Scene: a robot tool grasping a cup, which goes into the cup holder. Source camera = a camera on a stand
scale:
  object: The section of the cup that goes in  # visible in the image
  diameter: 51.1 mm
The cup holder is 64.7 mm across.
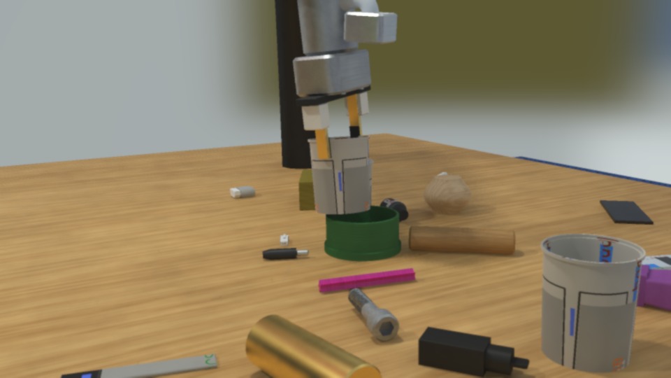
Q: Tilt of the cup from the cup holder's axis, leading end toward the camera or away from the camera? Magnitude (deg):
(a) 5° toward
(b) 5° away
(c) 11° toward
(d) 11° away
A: a
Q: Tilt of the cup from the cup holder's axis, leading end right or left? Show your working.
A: Leading end at [342, 209]
50 mm back along its center line: [339, 156]
If it were straight, that would be at [341, 156]
The difference has a component of 2.1 px left
At about 1.08 px/mm, that's 2.1 / 1.08 = 1.9 mm
Its tail end leans asin(1.9 / 50) = 2° that way, so its leading end points right
Answer: right
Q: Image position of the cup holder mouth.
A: [362, 213]
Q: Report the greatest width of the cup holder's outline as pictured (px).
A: 68 px
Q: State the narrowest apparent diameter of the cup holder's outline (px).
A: 17 px
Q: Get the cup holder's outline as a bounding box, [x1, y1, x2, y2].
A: [328, 205, 396, 222]
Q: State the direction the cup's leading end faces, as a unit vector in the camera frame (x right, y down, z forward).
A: [0.06, 0.99, 0.12]
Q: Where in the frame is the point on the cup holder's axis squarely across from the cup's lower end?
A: [362, 208]
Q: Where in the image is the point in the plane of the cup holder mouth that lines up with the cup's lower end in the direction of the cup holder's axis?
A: [342, 215]
